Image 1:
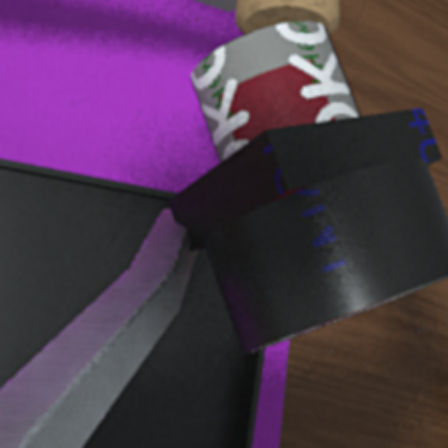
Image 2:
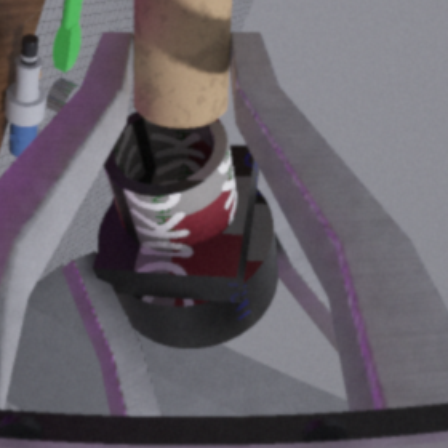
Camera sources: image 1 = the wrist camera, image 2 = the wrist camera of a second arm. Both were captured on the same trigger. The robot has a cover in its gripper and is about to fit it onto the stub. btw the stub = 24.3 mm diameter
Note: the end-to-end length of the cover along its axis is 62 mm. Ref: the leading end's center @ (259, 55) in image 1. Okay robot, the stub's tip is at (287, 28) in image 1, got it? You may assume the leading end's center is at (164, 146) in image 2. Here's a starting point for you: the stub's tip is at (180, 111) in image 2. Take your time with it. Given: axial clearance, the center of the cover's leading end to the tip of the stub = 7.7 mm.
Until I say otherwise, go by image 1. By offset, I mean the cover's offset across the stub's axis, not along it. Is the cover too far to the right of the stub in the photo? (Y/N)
N

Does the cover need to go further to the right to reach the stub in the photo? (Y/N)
Y

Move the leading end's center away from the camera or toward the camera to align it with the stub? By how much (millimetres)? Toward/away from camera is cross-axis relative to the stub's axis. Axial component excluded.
Away, 0.7 mm

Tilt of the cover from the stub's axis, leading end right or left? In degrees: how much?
Left, 21 degrees

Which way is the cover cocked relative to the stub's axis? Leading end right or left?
Left

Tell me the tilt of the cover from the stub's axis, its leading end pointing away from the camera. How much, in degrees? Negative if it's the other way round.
-9
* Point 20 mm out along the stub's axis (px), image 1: (285, 106)
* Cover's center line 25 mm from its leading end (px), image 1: (297, 156)
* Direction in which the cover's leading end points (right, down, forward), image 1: [-0.35, -0.92, 0.16]
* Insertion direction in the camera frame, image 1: [0.00, -0.94, 0.35]
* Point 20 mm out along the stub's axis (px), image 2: (179, 179)
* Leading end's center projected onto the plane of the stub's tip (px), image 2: (164, 118)
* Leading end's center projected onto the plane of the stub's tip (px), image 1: (260, 26)
